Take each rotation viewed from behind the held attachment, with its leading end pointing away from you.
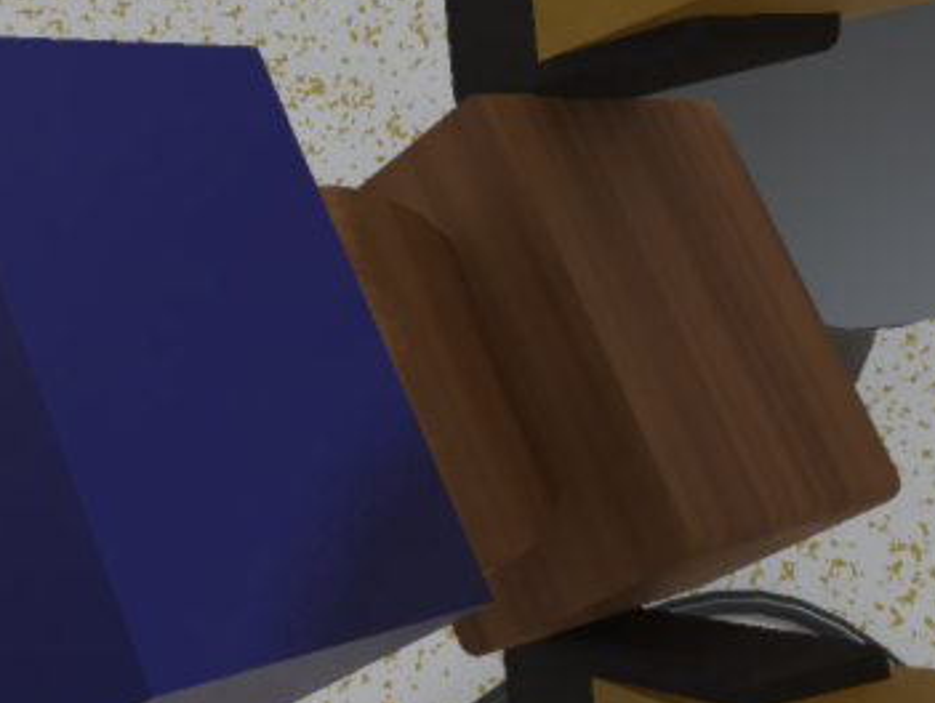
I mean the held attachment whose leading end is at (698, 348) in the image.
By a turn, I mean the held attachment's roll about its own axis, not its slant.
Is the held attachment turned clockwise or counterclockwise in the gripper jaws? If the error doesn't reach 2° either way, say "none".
Counterclockwise
